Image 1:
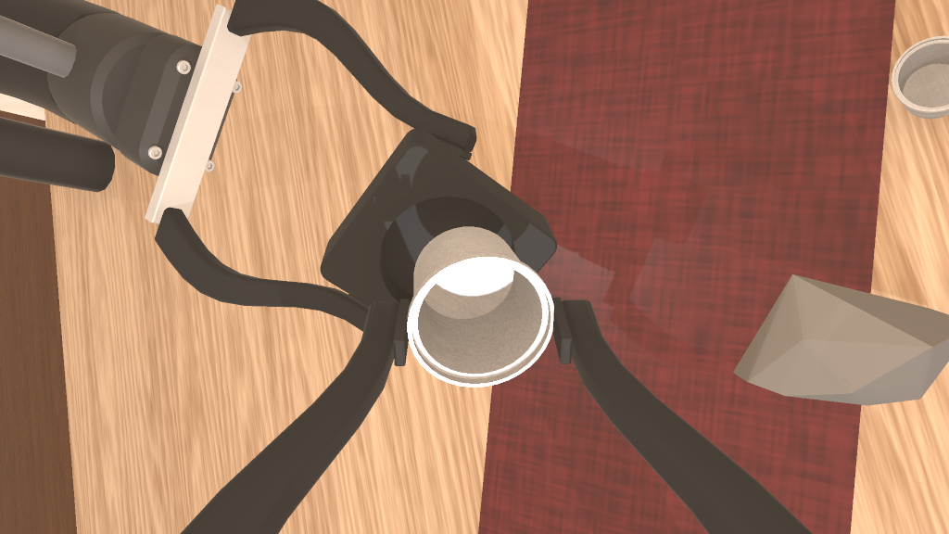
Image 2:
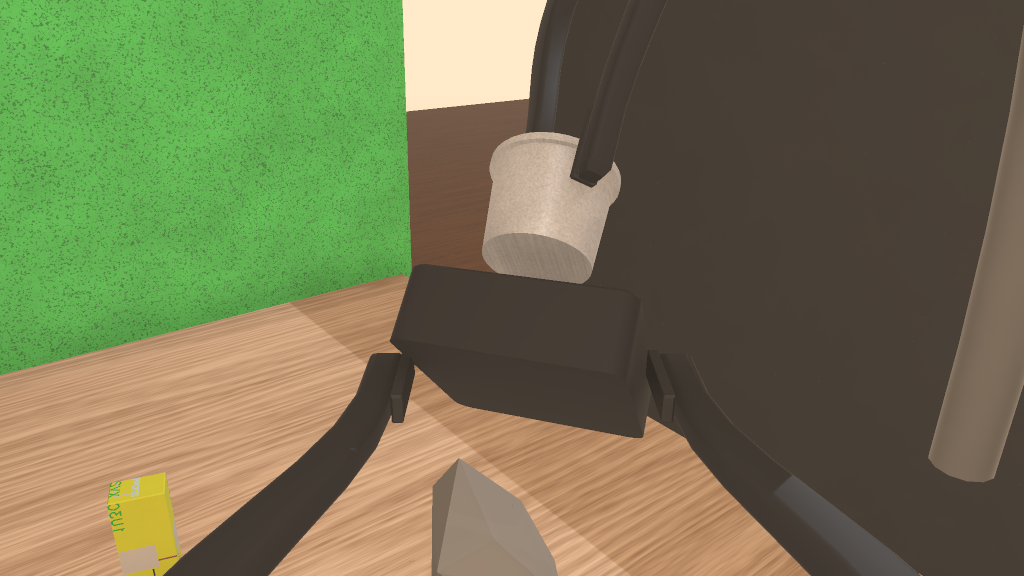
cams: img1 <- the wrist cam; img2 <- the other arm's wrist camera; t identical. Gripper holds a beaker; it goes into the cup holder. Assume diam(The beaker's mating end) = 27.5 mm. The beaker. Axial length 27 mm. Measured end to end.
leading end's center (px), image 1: (465, 275)
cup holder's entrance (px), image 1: (448, 261)
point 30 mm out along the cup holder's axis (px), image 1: (452, 311)
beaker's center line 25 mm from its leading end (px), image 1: (481, 321)
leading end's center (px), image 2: (536, 262)
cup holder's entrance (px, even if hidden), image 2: (541, 325)
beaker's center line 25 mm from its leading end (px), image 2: (554, 179)
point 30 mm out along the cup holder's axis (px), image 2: (568, 214)
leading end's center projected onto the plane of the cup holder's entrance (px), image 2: (521, 324)
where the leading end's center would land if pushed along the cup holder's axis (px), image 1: (462, 249)
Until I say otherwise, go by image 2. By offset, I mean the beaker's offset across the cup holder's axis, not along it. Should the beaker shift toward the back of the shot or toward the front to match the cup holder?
Toward the front
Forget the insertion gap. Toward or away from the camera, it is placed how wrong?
Too far away from the camera
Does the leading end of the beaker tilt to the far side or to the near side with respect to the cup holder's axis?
near side
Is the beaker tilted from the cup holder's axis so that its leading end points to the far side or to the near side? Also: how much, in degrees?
near side, 5°
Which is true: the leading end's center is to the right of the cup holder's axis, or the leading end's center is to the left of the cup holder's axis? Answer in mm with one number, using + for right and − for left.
-4.8
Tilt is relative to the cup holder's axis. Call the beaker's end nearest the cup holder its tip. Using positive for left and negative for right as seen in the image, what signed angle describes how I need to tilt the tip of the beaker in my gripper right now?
2°
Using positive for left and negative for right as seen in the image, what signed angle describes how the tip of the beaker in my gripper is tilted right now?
-2°
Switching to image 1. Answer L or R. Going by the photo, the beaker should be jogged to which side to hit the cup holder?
L
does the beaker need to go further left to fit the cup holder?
yes
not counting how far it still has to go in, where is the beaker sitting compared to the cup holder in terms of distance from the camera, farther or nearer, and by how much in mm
nearer, 3.1 mm
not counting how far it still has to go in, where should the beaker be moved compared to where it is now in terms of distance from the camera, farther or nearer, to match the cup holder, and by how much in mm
farther, 3.1 mm
